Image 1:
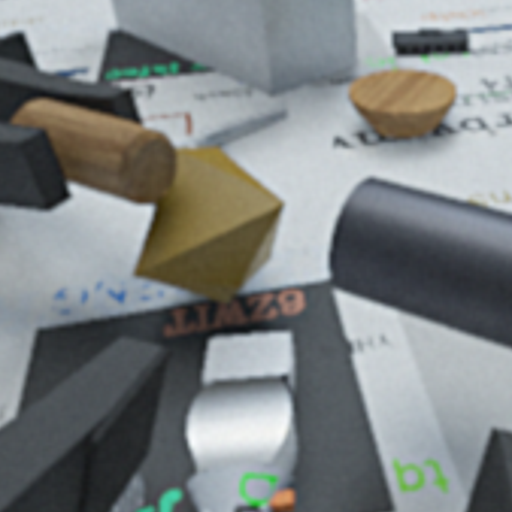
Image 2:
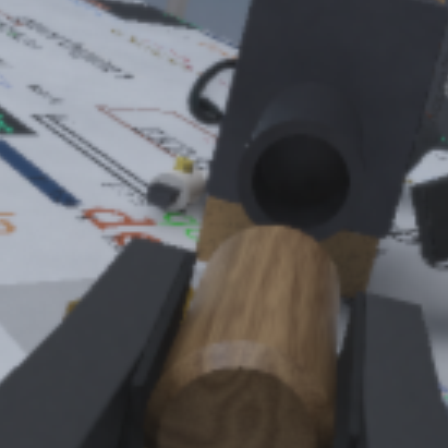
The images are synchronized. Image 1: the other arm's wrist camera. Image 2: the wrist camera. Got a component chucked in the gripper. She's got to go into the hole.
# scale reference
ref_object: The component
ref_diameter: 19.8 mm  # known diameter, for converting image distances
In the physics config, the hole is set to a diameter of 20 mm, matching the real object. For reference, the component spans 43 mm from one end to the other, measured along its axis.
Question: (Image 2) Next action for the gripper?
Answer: Shift the component 0.10 cm to the right. Then push it straight in.

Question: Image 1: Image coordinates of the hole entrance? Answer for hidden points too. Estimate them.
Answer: (360, 235)

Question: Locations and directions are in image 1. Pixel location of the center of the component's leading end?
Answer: (154, 169)

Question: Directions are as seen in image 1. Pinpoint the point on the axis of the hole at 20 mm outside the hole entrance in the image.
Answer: (284, 212)

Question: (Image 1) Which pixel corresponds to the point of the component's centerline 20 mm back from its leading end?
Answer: (97, 152)

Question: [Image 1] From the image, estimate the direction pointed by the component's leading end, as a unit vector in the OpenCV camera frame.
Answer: [0.89, 0.25, -0.39]

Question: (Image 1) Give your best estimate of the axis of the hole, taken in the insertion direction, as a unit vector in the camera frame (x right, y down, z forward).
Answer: [0.89, 0.25, -0.39]

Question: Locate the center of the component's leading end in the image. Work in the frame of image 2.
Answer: (271, 287)

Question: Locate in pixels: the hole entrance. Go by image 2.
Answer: (300, 182)

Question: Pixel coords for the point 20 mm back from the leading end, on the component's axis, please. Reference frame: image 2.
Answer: (258, 346)

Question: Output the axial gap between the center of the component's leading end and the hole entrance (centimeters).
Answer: 6.03

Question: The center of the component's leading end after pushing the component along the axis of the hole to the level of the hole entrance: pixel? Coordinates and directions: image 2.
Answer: (296, 179)

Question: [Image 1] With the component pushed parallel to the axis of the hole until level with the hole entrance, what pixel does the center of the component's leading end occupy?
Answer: (363, 231)

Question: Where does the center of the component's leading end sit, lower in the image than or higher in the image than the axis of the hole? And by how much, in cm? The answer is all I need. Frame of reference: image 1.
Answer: 0.09 cm higher
